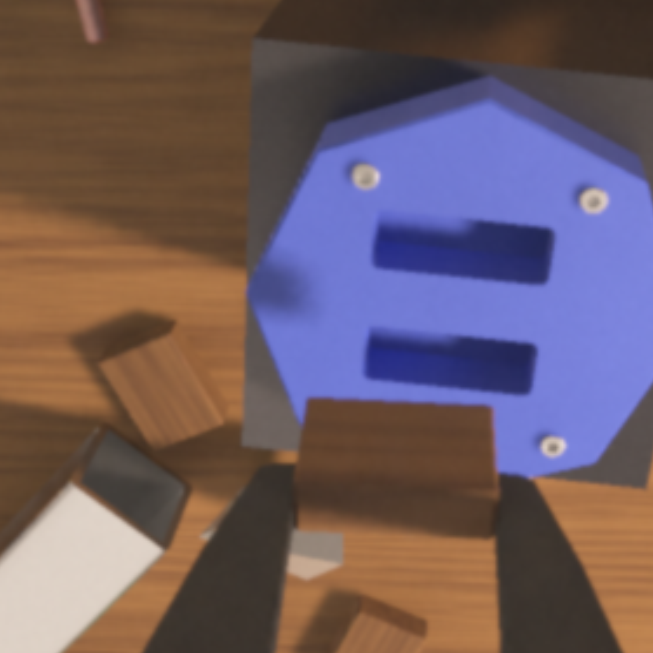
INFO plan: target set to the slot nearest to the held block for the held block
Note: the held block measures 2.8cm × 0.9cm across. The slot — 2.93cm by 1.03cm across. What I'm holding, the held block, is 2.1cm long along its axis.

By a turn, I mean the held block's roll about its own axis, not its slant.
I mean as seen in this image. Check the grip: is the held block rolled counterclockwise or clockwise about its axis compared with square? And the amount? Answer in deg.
0 degrees

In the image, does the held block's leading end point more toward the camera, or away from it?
away
